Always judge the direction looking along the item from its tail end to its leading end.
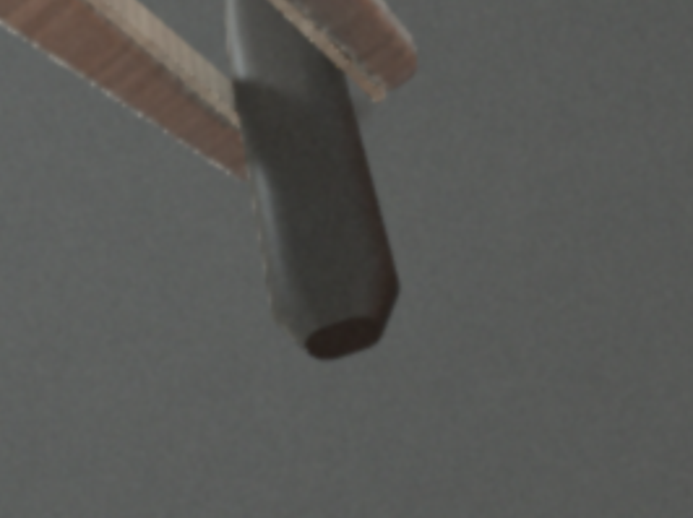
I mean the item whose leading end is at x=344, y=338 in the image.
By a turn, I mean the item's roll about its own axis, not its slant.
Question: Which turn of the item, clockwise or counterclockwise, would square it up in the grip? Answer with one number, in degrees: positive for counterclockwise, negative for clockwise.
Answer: -19
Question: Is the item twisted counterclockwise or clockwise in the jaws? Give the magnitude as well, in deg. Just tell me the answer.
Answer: Counterclockwise, 19 deg
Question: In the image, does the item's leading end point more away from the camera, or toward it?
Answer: Toward
